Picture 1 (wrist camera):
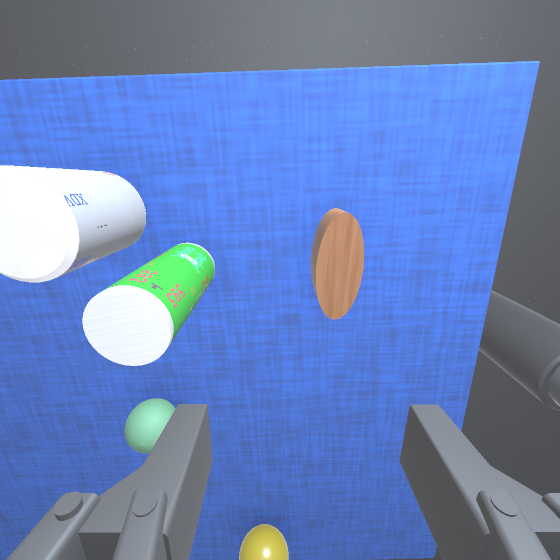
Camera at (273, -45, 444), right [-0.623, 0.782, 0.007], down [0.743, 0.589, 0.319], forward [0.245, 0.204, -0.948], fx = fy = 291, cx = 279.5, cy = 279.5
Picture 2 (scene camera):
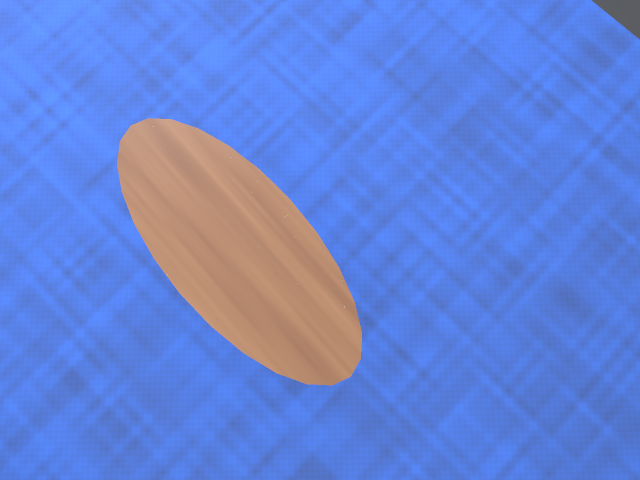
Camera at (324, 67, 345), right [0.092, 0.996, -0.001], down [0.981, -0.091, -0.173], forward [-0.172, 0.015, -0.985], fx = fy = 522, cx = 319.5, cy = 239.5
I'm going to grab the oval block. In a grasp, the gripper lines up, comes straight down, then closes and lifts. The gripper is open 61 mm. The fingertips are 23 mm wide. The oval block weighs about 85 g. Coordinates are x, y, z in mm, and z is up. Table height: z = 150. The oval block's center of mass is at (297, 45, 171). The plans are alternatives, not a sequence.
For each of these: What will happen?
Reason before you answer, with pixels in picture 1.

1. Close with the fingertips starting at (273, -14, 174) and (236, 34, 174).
Open fingertips: (304, 204) and (372, 205)
Their height above the table: 24 mm
Way in: clear.
The fingers overlap it by 18 mm from their tips.
They meet a corner or a slope.
That's too steep for friction to hold.
Answer: It slips out as the fingers close.

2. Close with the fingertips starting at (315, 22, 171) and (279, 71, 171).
Open fingertips: (304, 263) and (367, 265)
Their height above the table: 21 mm
Way in: clear.
The fingers overlap it by 21 mm from their tips.
Width at the pads: 41 mm
Once gripped, the pads press on it head-on.
Weight: about 85 g
Center of mass: (335, 262), 2 mm horizontally from the middle of where it's gripped
The pads can hold that.
Answer: It's held firmly, and lifts cleanly.

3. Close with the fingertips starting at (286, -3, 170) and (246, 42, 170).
Open fingertips: (304, 223) and (369, 219)
Their height above the table: 20 mm
Way in: clear.
The fingers overlap it by 23 mm from their tips.
Width at the pads: 34 mm
Once gripped, the pads press on it about 20° from head-on.
Weight: about 85 g
Center of mass: (335, 262), 40 mm horizontally from the middle of where it's gripped
The pads can hold that.
Answer: It's held firmly, and lifts cleanly.
